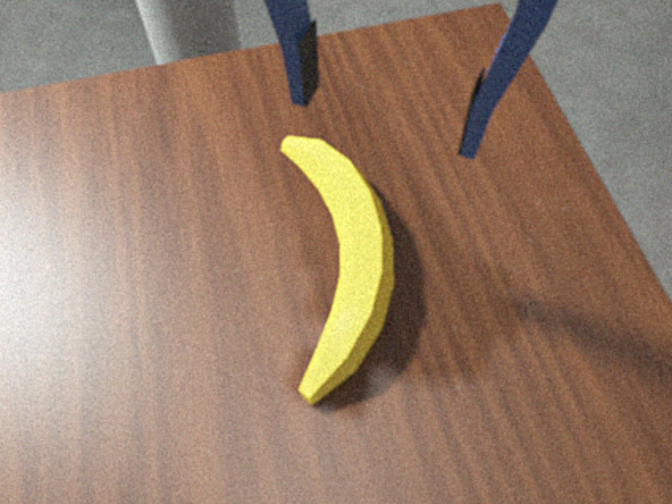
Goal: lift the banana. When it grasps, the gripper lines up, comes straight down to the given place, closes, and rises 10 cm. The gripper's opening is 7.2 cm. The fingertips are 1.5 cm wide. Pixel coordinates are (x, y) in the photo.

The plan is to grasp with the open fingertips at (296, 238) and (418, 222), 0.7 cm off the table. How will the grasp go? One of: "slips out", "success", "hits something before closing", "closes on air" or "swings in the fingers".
success
